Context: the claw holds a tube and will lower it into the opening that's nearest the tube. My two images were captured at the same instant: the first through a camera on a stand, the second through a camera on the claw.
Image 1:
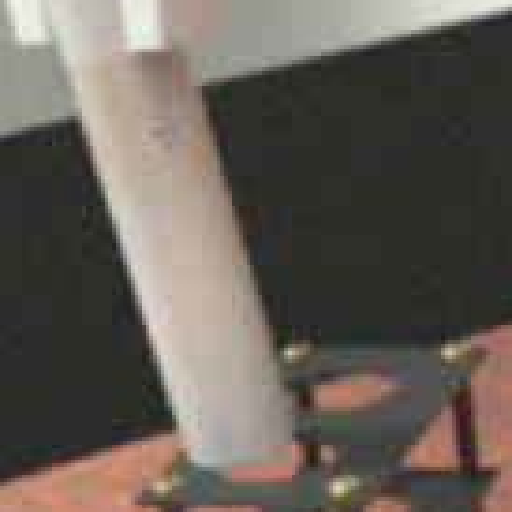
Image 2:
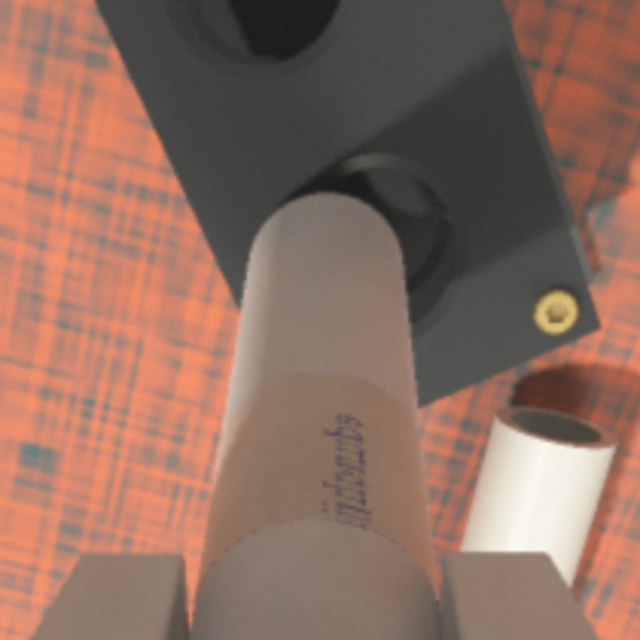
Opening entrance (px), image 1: [275, 455]
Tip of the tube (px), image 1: [242, 444]
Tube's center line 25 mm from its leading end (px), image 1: [209, 335]
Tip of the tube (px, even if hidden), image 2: [325, 270]
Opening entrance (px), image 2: [376, 254]
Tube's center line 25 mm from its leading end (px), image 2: [323, 341]
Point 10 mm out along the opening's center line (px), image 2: [379, 267]
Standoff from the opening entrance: 2 mm
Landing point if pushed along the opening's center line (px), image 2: [325, 268]
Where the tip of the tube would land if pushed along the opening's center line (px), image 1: [243, 453]

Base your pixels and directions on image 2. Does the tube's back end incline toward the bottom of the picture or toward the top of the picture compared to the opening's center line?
Down

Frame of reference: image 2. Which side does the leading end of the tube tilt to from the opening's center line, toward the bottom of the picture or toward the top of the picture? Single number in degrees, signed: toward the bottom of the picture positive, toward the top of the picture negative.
-10

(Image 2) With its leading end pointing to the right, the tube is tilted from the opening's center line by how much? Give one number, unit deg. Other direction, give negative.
1

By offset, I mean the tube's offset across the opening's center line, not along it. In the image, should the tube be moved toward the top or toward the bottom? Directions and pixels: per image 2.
Top

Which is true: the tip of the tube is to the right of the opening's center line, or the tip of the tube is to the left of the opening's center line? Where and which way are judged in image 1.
Left
